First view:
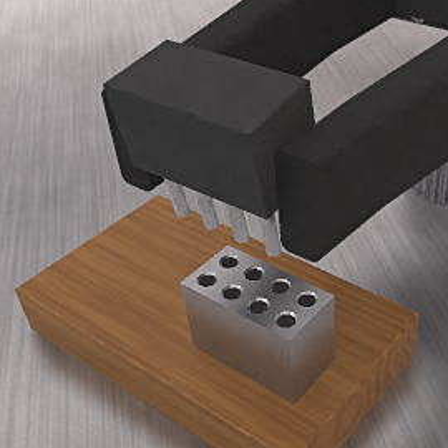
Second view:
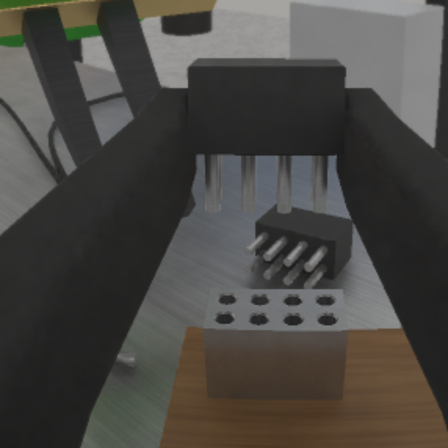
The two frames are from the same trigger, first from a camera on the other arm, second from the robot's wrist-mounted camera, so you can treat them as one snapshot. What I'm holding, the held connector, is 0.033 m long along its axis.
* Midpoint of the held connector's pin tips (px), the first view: (238, 218)
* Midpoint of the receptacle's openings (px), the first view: (256, 289)
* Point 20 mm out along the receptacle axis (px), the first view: (248, 222)
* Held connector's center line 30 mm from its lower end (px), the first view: (207, 95)
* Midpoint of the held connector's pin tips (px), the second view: (266, 205)
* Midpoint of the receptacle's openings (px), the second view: (276, 309)
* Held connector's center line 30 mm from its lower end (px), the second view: (266, 75)
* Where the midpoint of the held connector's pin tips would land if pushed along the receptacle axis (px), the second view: (266, 296)
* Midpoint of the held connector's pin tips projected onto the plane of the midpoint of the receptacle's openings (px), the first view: (250, 306)
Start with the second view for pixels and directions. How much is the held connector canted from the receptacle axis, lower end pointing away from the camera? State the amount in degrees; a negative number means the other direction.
-8
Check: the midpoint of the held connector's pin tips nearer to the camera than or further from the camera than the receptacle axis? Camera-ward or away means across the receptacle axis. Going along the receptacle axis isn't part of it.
Further
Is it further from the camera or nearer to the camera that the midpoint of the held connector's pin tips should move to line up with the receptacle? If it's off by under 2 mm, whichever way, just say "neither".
Nearer
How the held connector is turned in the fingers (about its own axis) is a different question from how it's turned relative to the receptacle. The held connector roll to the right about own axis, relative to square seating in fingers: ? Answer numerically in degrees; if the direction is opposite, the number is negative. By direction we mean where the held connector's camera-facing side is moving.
0
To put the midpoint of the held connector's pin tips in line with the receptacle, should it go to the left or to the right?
Right
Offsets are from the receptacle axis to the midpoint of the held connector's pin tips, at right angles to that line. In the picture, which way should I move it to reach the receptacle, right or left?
right
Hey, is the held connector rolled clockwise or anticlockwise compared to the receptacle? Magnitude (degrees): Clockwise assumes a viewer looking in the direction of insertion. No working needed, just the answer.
Anticlockwise, 2°
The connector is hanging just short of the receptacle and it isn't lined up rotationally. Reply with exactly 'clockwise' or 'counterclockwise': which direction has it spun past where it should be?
counterclockwise
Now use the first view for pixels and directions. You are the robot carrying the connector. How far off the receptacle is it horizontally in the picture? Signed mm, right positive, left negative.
-1.9 mm
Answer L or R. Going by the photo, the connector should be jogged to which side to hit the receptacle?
R
